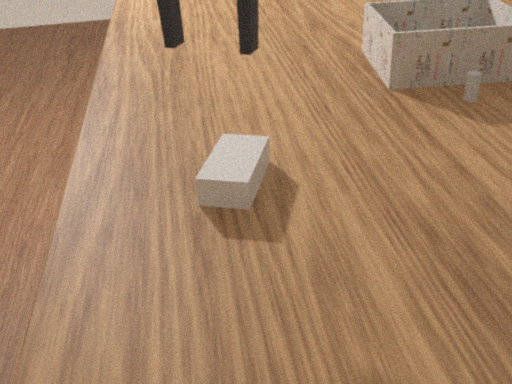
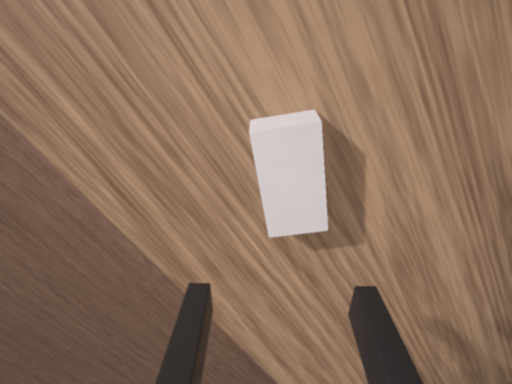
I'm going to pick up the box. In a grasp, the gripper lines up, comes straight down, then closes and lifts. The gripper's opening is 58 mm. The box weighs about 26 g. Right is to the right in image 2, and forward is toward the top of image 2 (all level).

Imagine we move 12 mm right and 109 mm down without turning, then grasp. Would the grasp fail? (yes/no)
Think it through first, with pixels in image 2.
Open fingertips: (250, 176) and (329, 178)
Their height above the table: 14 mm
Way in: clear.
The fingers overlap it by 12 mm from their tips.
Width at the pads: 48 mm
Once gripped, the pads press on it about 10° from head-on.
Weight: about 26 g
Center of mass: (290, 177), 0 mm horizontally from the middle of where it's gripped
The pads can hold that.
Answer: no

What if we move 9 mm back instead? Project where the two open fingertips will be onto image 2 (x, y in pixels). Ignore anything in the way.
(213, 312) and (347, 315)

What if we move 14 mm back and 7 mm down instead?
(216, 306) and (342, 309)
